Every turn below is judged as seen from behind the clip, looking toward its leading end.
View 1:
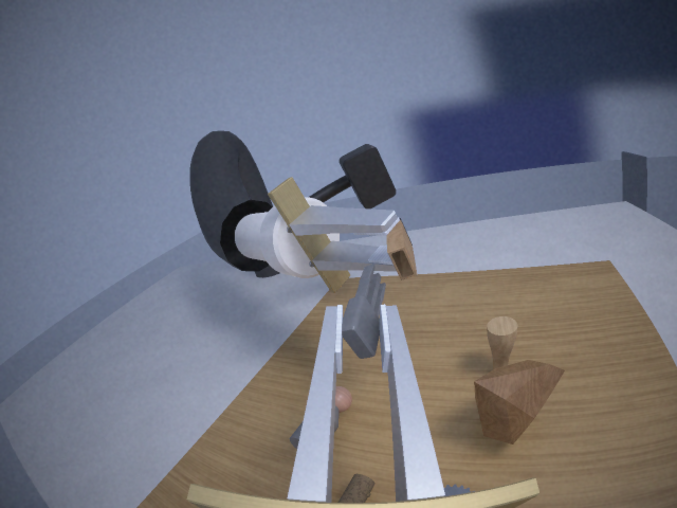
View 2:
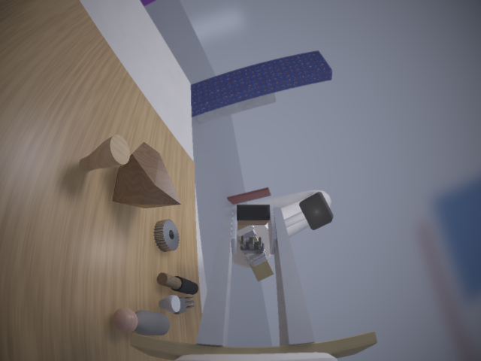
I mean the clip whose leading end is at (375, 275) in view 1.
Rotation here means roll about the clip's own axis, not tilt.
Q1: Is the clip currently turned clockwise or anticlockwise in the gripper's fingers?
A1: Anticlockwise
